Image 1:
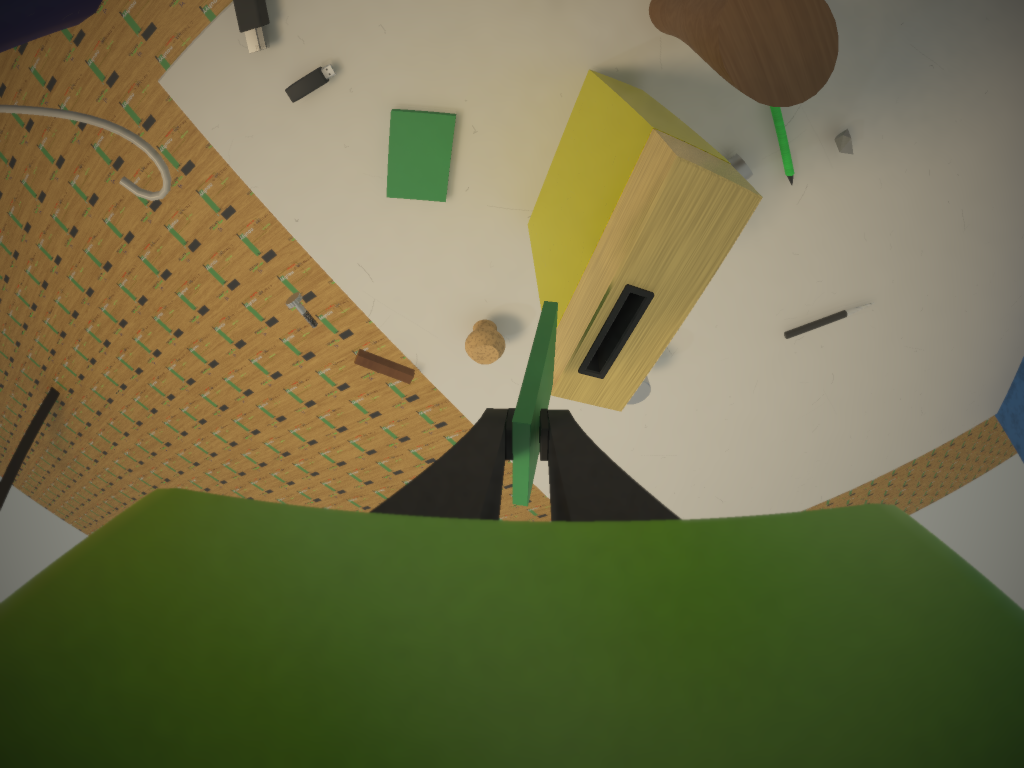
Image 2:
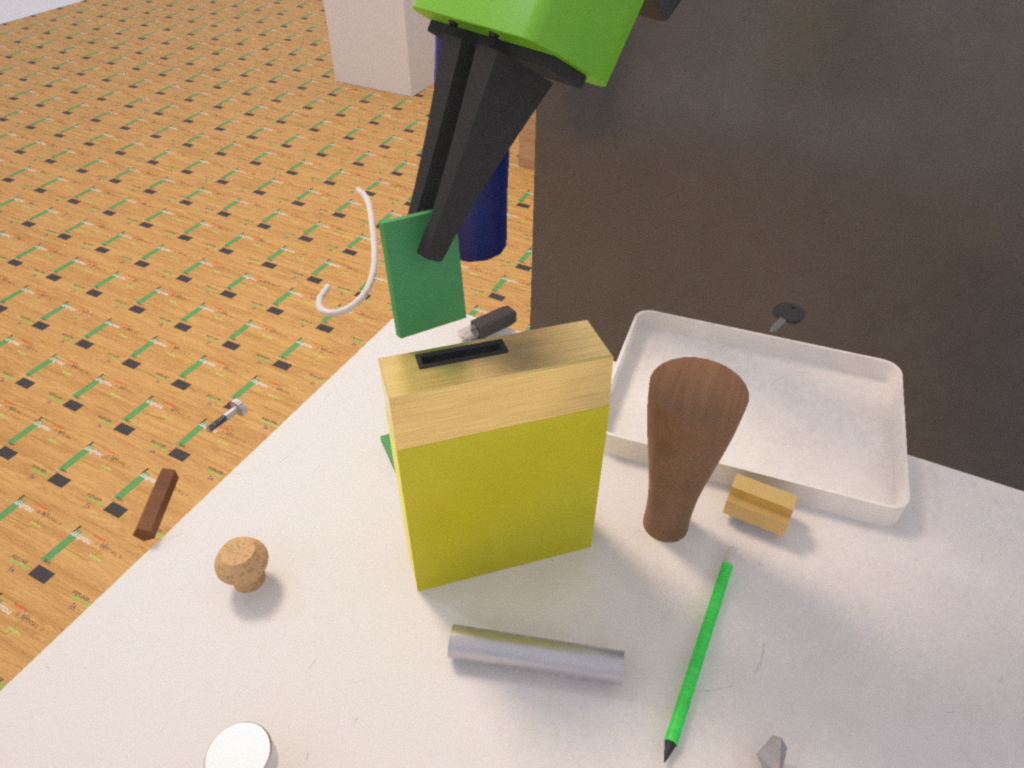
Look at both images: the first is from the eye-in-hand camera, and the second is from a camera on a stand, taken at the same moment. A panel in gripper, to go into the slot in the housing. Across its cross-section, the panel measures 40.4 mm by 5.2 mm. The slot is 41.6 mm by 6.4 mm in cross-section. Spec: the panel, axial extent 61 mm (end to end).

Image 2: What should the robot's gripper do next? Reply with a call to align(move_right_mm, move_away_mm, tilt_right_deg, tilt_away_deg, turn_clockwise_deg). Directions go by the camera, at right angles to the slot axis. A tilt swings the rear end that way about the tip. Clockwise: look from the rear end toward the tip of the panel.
align(14.4, -21.9, 2, -10, 18)
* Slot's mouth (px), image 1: [614, 336]
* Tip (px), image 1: [548, 344]
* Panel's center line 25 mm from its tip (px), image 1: [539, 387]
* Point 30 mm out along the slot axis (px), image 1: [625, 391]
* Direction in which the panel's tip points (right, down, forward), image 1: [0.19, -0.65, 0.74]
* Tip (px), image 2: [432, 326]
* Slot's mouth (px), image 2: [461, 352]
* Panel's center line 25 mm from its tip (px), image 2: [426, 283]
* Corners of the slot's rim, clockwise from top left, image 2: [421, 356], [498, 342], [501, 348], [423, 363]
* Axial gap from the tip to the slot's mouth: 3.1 mm
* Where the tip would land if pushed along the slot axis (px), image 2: [432, 331]
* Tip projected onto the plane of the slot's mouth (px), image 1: [548, 339]
